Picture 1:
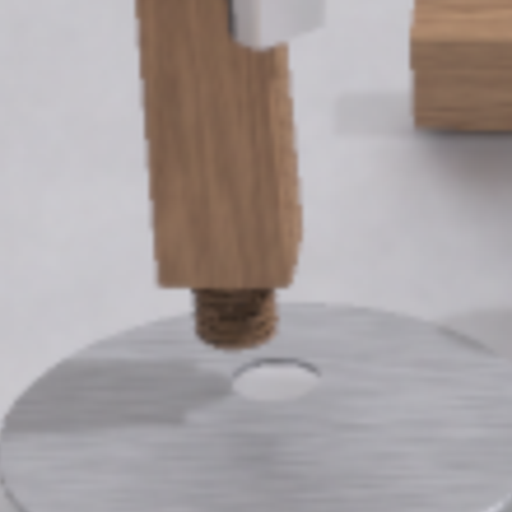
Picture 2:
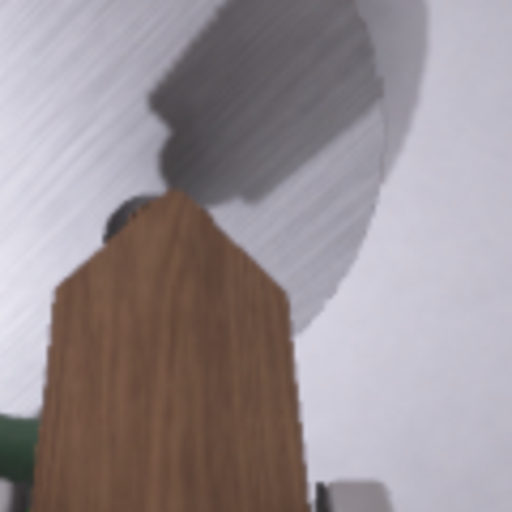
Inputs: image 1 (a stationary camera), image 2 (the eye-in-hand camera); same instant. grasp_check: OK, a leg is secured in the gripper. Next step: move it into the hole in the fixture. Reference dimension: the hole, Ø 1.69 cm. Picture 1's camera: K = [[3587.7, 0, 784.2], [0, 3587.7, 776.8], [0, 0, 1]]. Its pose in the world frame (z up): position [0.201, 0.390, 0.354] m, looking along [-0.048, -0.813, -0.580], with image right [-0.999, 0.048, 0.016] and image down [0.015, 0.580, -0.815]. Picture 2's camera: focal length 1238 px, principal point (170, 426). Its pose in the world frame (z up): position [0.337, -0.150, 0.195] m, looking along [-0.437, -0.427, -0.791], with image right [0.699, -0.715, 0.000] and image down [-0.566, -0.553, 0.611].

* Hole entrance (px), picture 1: (275, 378)
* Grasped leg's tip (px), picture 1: (237, 332)
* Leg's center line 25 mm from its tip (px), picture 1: (227, 212)
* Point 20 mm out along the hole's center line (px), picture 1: (268, 285)
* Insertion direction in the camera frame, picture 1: [-0.02, 0.81, 0.58]
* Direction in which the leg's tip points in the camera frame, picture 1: [-0.02, 0.81, 0.58]
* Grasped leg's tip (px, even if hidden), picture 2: (171, 241)
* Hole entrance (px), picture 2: (154, 239)
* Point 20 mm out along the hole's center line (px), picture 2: (153, 304)
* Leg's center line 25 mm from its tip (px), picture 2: (171, 330)
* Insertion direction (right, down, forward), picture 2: [0.00, -0.61, 0.79]
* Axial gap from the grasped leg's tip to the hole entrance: 11.4 mm
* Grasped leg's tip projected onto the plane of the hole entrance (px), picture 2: (171, 206)
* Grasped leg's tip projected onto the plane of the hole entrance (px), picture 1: (241, 385)
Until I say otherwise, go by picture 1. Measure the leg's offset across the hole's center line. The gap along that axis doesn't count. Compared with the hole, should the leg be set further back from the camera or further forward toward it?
Further back
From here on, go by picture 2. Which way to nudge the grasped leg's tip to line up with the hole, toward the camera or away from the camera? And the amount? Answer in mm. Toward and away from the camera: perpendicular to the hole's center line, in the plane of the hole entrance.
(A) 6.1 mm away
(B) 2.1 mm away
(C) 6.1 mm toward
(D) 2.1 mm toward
A
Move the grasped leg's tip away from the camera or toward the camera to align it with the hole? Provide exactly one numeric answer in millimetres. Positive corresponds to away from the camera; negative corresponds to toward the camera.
6.1
